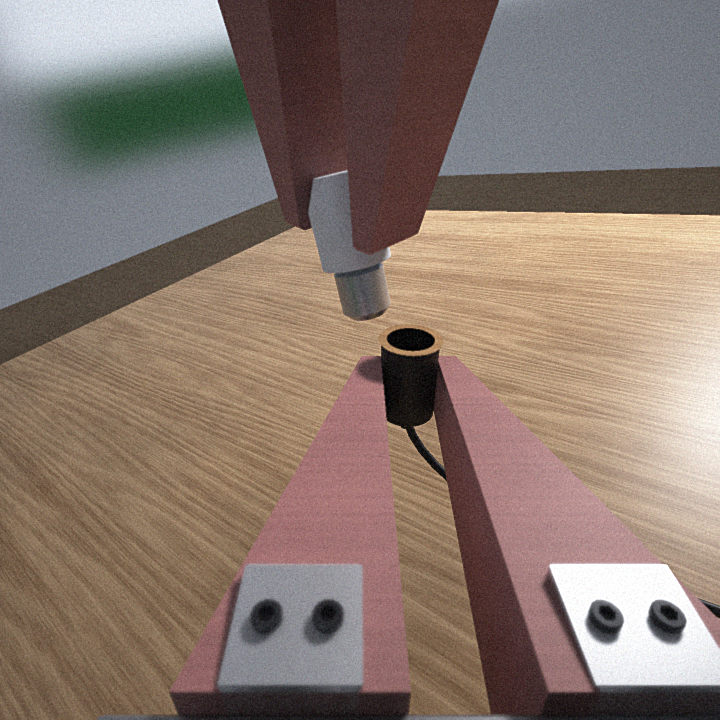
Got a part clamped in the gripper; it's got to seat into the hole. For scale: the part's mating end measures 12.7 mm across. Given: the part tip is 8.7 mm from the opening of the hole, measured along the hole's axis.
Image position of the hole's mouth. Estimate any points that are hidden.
[410, 339]
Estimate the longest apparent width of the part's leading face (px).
34 px
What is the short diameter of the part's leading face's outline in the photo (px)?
10 px
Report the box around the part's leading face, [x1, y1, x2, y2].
[351, 308, 385, 320]
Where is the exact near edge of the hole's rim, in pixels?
[411, 351]
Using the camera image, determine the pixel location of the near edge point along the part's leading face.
[367, 320]
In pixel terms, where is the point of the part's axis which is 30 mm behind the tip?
[342, 196]
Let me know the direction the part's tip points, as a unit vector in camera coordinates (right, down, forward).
[0.21, 0.90, 0.39]
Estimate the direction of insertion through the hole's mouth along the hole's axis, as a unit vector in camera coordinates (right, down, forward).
[0.00, 0.85, 0.52]
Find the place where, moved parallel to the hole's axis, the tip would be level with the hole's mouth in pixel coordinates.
[368, 343]
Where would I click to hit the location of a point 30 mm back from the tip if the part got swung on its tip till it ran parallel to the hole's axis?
[369, 196]
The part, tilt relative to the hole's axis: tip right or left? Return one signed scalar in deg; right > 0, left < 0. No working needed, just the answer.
+13
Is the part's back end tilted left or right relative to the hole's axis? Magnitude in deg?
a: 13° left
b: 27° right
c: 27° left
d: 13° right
a
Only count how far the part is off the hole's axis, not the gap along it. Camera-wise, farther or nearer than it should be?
Nearer
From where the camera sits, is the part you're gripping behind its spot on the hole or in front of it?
In front
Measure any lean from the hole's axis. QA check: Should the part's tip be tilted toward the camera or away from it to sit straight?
The tip should be tilted 7° away from the camera.
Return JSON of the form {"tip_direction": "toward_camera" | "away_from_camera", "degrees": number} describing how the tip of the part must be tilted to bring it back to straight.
{"tip_direction": "away_from_camera", "degrees": 7}
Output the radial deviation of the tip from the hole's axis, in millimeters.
12.0 mm
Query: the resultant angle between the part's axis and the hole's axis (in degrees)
15°
